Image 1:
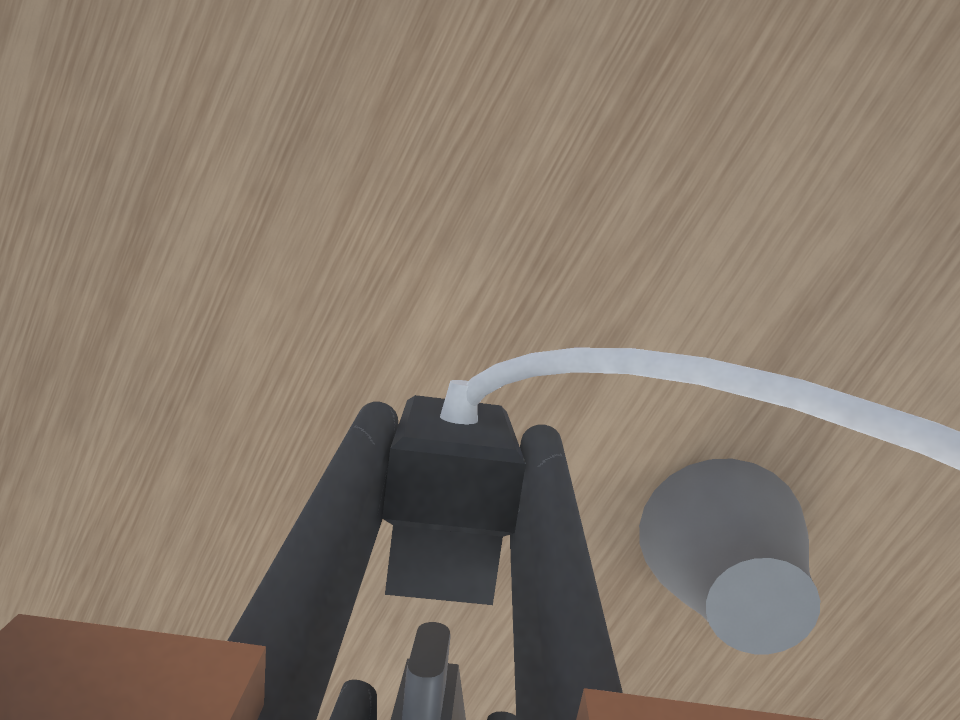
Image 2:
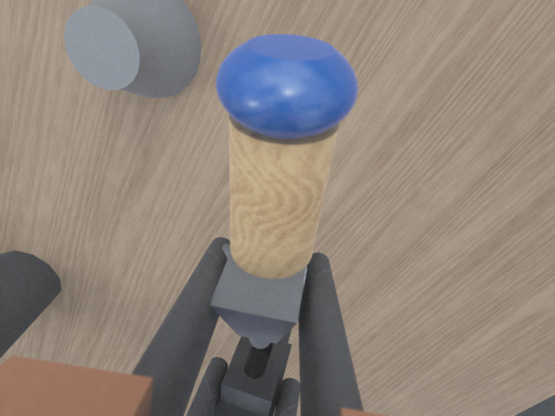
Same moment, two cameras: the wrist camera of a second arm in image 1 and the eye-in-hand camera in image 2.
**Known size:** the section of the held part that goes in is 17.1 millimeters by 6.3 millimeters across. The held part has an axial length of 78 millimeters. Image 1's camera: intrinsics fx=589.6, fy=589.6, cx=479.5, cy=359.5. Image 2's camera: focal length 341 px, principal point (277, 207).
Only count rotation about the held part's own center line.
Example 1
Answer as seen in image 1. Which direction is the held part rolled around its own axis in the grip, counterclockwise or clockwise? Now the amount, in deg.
counterclockwise, 5°
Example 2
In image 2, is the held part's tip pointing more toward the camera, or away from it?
away
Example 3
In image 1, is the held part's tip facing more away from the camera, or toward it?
toward
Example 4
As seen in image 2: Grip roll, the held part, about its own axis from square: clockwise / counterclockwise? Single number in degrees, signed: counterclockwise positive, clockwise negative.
-5
